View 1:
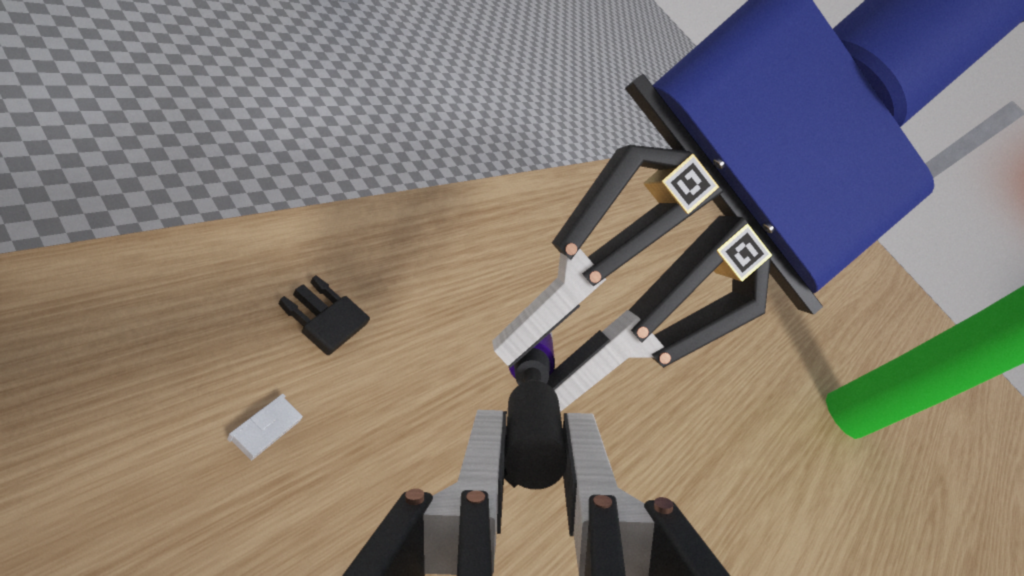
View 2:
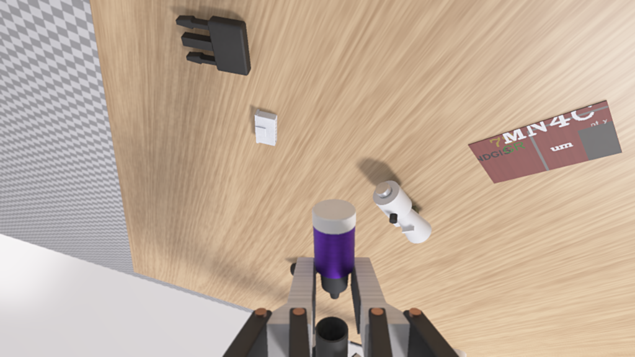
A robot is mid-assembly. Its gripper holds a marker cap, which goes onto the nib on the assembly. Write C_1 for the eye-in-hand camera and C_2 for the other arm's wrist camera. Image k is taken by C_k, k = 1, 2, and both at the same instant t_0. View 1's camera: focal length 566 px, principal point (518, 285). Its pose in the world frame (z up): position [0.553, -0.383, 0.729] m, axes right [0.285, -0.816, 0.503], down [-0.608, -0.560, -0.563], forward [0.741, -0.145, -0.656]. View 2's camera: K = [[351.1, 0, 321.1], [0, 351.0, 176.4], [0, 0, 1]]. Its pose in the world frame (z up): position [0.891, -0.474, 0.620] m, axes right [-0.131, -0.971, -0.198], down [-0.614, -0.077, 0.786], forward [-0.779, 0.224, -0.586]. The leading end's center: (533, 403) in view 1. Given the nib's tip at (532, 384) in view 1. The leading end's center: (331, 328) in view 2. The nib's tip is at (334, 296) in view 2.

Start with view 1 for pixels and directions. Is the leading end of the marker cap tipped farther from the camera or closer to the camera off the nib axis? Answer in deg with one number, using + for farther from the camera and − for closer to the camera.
1

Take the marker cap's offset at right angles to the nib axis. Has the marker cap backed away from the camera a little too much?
No

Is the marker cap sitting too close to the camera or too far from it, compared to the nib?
Too close
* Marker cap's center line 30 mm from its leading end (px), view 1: (535, 447)
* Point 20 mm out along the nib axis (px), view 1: (532, 407)
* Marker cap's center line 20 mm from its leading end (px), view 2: (331, 354)
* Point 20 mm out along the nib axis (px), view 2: (334, 323)
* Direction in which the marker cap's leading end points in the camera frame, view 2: [-0.02, -0.92, -0.39]
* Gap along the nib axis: 22 mm
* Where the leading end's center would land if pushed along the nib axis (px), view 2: (331, 298)
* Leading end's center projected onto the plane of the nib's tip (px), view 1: (532, 378)

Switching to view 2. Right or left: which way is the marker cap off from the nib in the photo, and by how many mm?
Left, 2 mm
